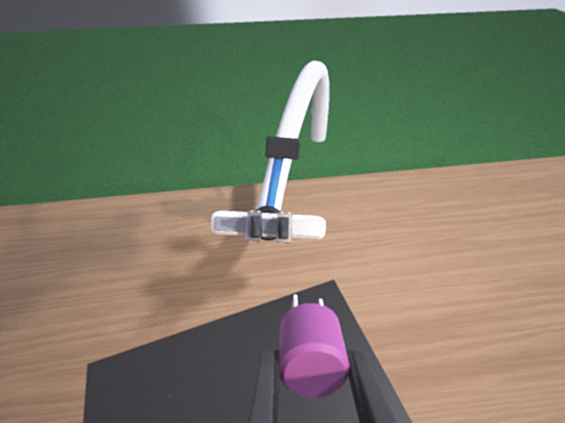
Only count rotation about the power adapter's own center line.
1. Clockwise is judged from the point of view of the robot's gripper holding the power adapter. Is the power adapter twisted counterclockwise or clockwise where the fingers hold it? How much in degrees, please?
10° clockwise

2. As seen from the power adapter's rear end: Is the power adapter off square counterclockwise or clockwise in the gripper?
clockwise
